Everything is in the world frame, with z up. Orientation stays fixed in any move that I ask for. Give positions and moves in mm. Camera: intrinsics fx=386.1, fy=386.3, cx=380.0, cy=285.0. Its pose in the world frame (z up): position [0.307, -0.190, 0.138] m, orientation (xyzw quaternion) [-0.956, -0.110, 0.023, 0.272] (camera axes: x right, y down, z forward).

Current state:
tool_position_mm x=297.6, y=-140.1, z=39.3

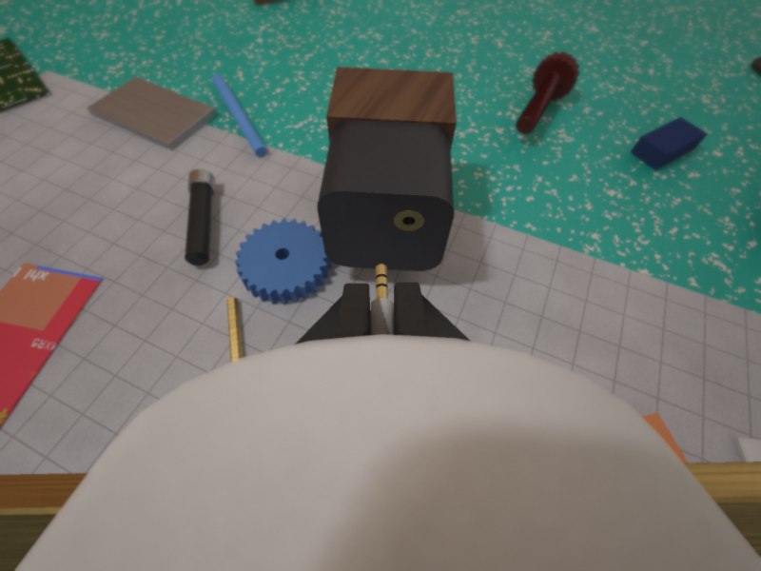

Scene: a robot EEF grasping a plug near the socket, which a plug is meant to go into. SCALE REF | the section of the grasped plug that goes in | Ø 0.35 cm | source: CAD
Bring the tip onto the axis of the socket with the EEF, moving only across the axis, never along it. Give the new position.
x=305.5, y=-138.8, z=42.4
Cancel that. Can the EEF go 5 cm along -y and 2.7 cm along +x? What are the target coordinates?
x=324.6, y=-190.1, z=39.3
